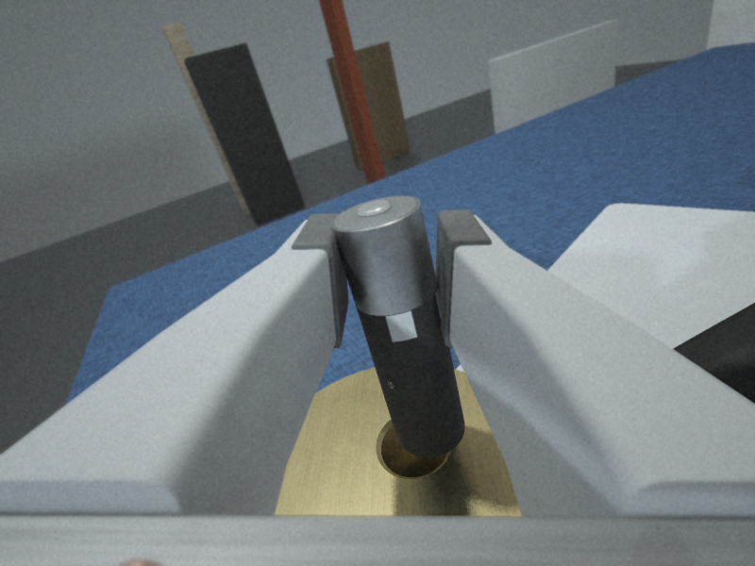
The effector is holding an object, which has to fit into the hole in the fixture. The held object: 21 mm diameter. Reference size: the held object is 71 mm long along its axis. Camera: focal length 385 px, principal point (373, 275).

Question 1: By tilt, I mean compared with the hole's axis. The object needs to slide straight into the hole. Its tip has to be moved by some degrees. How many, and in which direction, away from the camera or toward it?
3 degrees, away from the camera.
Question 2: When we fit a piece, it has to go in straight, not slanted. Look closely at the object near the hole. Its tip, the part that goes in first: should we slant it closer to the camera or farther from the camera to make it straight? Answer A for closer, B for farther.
B
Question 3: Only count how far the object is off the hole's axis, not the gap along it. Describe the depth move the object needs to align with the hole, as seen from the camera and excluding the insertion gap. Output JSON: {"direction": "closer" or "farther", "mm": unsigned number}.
{"direction": "farther", "mm": 3}
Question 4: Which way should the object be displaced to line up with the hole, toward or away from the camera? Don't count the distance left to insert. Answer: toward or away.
away
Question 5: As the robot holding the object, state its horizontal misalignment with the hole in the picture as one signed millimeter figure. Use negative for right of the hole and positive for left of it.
-6 mm
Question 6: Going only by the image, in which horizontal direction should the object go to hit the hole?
Leftward
